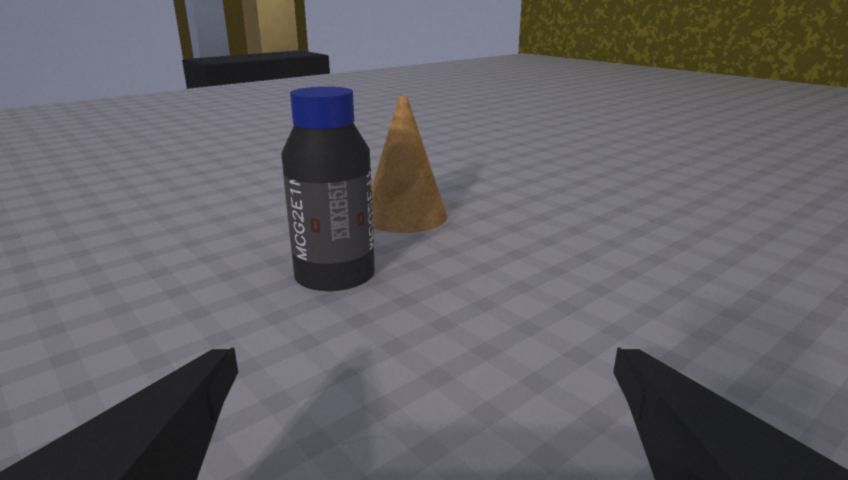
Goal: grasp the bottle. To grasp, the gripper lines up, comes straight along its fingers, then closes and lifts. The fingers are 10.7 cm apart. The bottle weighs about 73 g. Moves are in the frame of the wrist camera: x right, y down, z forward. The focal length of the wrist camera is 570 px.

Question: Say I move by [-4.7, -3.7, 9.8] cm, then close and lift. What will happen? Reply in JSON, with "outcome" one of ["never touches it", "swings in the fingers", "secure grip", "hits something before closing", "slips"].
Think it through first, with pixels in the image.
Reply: Open fingertips: [204, 232] and [438, 232]
Their height above the table: 3.2 cm
Way in: clear.
Between the pads: nothing. They close 0.2 cm short of it.
Answer: {"outcome": "never touches it"}

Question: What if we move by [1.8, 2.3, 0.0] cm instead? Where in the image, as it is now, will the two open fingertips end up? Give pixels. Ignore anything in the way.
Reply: [300, 441] and [678, 441]

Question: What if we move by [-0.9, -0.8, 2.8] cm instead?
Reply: [236, 318] and [558, 318]

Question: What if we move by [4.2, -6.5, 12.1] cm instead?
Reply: [402, 178] and [618, 178]

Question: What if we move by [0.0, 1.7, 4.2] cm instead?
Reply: [275, 381] and [575, 382]

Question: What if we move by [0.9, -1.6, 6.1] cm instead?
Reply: [310, 285] and [585, 285]

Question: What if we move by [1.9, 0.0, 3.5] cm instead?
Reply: [325, 339] and [636, 339]

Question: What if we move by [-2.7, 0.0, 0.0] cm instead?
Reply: [141, 359] and [518, 359]

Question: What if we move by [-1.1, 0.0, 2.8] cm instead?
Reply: [232, 342] and [554, 342]
